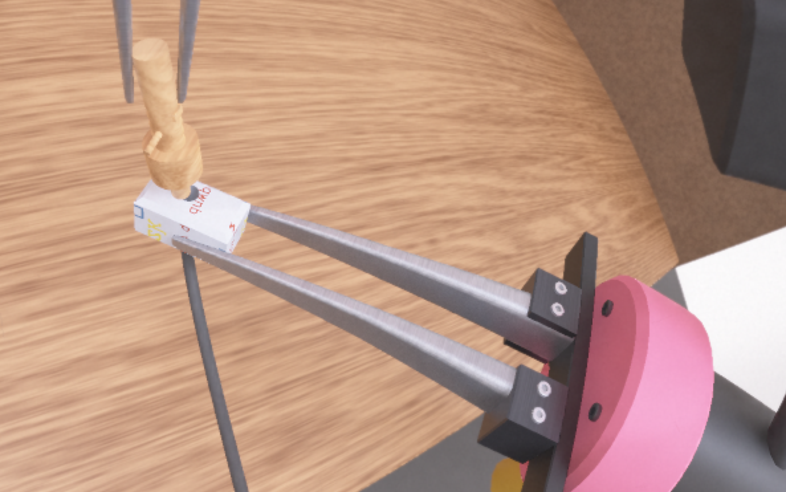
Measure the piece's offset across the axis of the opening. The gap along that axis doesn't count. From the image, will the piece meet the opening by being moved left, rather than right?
No
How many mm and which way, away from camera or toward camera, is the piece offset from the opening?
0.9 mm toward the camera.
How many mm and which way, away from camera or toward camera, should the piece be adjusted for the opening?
0.9 mm away from the camera.
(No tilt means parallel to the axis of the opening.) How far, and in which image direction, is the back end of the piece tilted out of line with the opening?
10° to the left
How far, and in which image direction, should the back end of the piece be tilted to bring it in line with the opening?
10° to the right
